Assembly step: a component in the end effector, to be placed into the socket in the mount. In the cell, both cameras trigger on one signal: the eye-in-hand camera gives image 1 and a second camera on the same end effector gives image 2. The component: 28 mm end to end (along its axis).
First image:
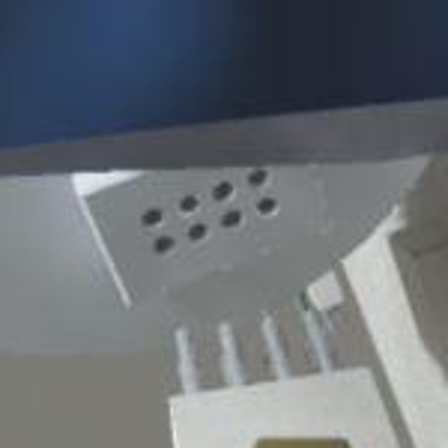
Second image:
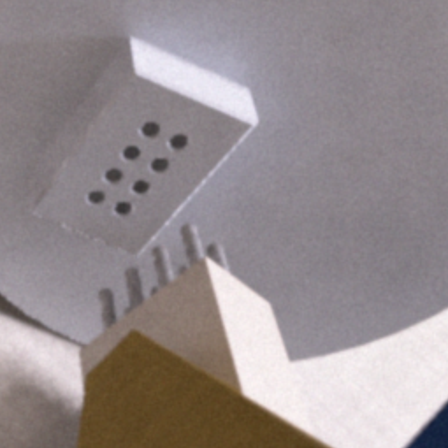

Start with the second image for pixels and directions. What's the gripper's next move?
Swing the component's back end 2° left and 4° away from the camera, pivoting on its tip. Turn it 13° counterclockwise, as seen from its back end. Shift the component 1 mm left and 1 mm away from the camera. Then guide it straight in.
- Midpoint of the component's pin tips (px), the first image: [249, 340]
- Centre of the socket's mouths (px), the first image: [211, 213]
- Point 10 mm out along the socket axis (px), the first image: [237, 277]
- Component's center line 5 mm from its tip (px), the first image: [261, 384]
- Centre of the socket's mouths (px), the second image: [136, 171]
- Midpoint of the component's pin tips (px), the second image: [158, 271]
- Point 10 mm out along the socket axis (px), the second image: [144, 228]
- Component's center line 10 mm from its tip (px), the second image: [172, 338]
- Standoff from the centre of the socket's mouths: 18 mm
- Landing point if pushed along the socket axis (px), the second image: [142, 164]
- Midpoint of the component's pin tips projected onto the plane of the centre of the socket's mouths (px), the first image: [199, 217]
